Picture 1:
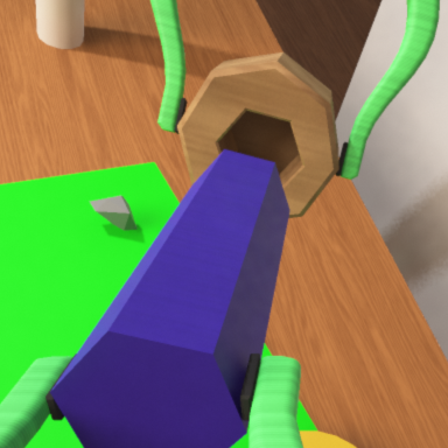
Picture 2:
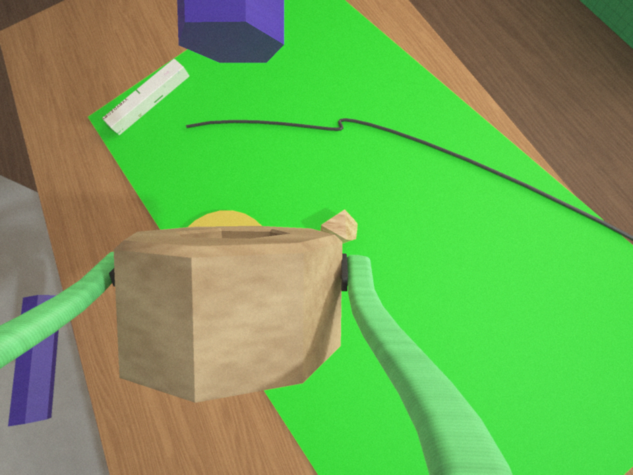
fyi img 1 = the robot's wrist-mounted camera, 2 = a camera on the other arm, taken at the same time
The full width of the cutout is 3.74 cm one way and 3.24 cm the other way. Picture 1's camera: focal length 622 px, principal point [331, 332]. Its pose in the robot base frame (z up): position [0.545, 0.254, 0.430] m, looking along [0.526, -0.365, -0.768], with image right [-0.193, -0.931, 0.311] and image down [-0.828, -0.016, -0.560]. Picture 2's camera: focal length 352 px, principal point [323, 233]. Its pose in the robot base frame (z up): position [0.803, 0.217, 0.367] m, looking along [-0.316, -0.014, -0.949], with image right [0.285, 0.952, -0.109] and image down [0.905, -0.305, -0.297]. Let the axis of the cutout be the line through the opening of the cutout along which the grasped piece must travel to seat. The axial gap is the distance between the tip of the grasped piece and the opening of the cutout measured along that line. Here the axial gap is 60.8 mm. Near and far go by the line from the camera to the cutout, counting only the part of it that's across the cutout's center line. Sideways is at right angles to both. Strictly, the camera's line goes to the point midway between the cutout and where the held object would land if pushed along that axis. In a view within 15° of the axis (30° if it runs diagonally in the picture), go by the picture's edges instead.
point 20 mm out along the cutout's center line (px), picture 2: [232, 172]
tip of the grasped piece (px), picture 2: [231, 45]
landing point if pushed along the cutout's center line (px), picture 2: [233, 232]
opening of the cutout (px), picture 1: [260, 154]
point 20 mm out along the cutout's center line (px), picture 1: [255, 166]
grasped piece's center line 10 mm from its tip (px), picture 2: [230, 12]
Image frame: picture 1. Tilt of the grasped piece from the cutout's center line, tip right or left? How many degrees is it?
left, 0.2°
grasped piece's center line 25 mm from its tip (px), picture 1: [231, 222]
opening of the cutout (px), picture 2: [233, 232]
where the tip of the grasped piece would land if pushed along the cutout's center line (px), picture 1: [260, 154]
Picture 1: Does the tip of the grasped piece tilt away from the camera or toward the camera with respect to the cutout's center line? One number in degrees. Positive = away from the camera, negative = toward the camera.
0.0
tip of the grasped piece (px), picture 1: [241, 198]
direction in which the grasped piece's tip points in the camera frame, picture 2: [-0.01, 1.00, 0.10]
